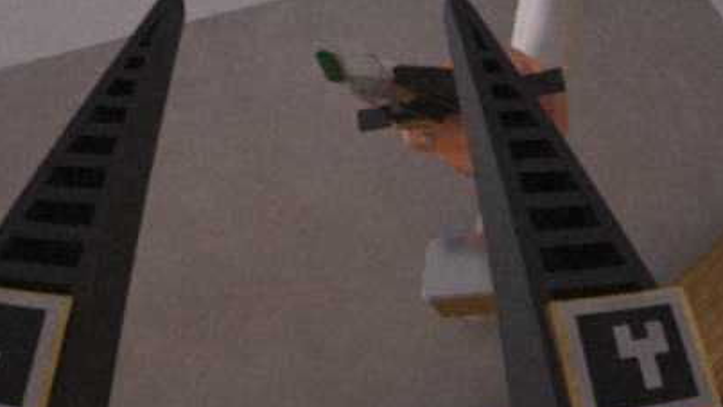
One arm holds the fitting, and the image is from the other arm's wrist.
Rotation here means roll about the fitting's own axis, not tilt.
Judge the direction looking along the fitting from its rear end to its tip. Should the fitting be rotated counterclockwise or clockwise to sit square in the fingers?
Counterclockwise
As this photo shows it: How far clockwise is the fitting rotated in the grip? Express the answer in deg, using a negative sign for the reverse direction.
-20
